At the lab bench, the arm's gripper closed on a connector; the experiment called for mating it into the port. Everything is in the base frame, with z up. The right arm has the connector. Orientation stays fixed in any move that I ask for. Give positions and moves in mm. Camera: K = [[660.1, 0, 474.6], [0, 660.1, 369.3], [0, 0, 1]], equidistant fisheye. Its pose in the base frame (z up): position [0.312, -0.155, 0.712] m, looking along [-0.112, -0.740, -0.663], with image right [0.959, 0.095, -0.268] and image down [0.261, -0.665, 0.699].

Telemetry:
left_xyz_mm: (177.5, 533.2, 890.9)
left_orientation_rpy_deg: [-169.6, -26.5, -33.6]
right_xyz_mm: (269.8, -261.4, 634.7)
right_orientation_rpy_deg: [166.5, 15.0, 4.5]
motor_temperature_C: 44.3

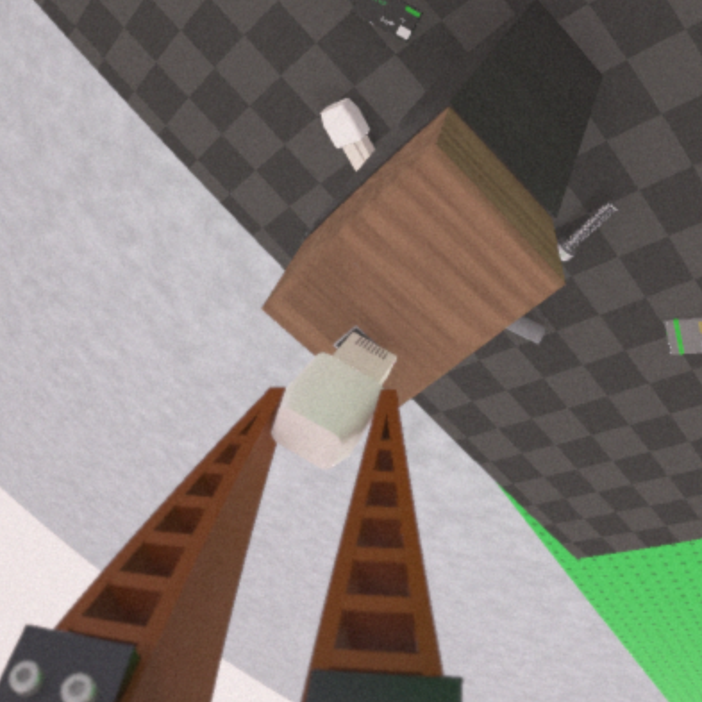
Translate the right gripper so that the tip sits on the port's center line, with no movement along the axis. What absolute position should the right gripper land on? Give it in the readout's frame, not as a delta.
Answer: (268.3, -262.1, 635.2)
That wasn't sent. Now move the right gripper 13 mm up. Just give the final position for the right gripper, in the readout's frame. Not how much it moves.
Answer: (269.8, -261.4, 647.7)
